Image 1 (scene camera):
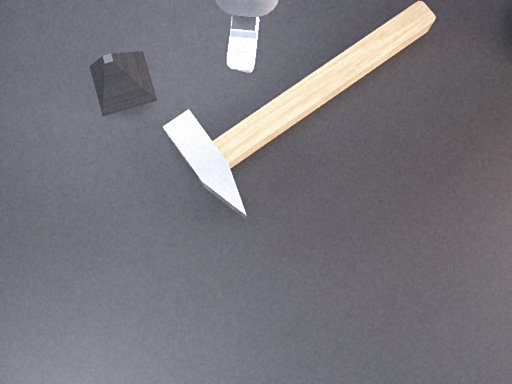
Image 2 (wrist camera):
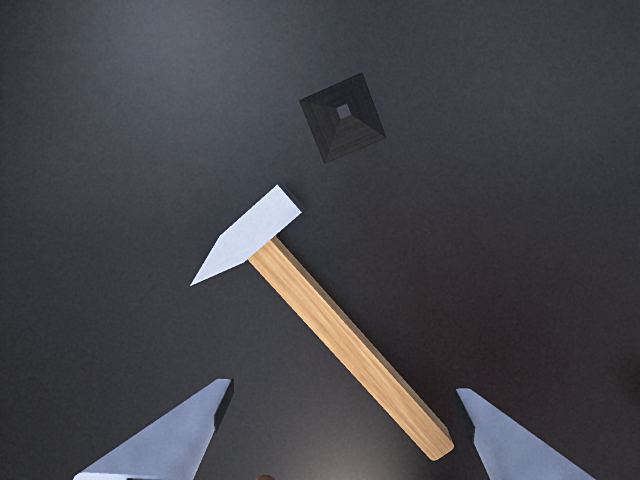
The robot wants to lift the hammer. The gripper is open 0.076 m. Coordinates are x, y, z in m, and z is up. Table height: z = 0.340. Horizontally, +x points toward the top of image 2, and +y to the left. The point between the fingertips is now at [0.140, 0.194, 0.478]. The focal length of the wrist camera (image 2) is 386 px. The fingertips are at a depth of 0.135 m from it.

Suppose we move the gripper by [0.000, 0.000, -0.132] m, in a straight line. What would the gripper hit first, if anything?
The hammer

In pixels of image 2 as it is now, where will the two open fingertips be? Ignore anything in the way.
[284, 275] and [396, 278]

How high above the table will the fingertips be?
0.006 m

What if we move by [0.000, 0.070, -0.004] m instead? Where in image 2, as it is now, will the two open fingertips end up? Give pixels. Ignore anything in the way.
[50, 373] and [252, 382]

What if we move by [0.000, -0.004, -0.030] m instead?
[262, 345] and [441, 352]

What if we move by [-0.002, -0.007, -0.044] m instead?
[273, 335] and [439, 340]

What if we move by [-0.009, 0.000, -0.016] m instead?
[245, 382] and [438, 390]

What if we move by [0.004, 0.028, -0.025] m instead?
[183, 339] and [365, 346]

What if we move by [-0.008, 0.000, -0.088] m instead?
[274, 310] and [407, 314]

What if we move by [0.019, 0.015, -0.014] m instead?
[203, 319] and [405, 326]

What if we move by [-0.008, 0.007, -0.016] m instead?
[227, 381] and [419, 388]
